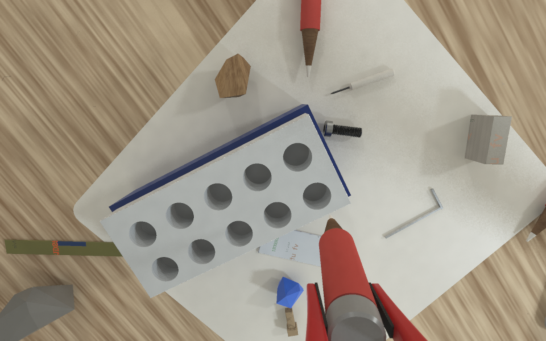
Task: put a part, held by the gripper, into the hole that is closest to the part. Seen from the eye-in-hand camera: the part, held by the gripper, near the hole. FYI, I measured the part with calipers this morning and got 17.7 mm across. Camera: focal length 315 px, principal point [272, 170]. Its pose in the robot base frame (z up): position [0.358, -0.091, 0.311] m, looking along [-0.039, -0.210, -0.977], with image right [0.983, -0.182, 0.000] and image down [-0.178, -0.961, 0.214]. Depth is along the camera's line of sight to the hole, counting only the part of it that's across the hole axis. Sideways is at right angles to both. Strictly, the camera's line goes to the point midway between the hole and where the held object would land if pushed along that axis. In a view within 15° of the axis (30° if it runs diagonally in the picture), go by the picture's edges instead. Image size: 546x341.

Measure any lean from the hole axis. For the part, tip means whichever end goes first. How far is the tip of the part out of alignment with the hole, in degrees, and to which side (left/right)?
5 degrees, right
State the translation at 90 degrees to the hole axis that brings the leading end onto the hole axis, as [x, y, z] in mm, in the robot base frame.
[-2.4, 0.5, 0.0]
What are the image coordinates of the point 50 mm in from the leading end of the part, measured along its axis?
[338, 253]
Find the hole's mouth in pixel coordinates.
[317, 196]
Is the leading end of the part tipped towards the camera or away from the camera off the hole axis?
Away
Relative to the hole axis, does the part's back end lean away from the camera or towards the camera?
Towards
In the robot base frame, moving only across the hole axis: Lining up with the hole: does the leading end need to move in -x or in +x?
-x
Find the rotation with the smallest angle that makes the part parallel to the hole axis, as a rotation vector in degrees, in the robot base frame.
[1, 6, 0]
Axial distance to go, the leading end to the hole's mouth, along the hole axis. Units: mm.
43.0 mm
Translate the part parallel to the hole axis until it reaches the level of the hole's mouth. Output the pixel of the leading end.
[320, 196]
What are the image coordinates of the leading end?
[330, 216]
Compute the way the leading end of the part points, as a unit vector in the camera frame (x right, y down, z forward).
[0.10, -0.21, 0.97]
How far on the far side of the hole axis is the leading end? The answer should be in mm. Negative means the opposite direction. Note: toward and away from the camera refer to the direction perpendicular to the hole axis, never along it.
1.1
